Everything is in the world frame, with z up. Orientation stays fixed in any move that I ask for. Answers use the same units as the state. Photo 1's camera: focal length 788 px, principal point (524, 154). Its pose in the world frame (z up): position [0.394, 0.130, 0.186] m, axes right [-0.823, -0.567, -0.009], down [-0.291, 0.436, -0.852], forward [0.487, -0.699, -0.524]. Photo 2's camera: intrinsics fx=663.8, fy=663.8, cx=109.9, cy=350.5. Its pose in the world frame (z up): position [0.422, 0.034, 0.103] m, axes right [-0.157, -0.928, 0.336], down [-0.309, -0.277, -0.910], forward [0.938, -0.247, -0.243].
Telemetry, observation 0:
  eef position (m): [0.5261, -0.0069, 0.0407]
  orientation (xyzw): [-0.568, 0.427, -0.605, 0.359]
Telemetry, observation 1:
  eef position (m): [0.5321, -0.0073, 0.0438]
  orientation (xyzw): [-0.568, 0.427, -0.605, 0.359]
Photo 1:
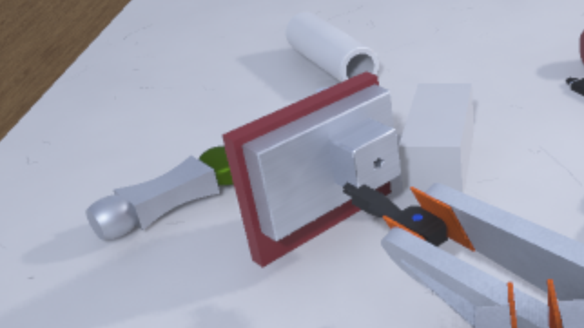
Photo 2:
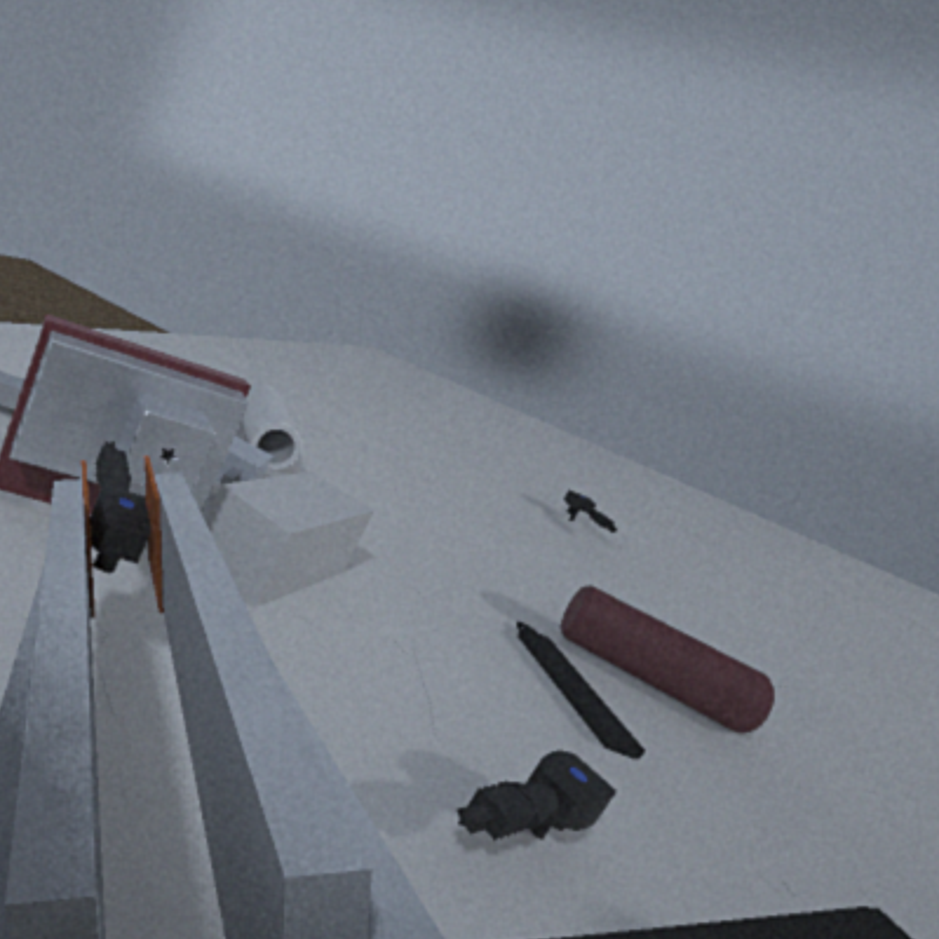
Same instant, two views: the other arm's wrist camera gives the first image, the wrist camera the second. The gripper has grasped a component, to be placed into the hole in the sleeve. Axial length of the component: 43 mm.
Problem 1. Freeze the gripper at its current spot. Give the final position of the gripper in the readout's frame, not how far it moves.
[0.5321, -0.0073, 0.0438]

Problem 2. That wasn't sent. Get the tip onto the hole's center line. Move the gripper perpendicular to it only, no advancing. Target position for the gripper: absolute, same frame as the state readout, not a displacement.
[0.5308, -0.0218, 0.0456]
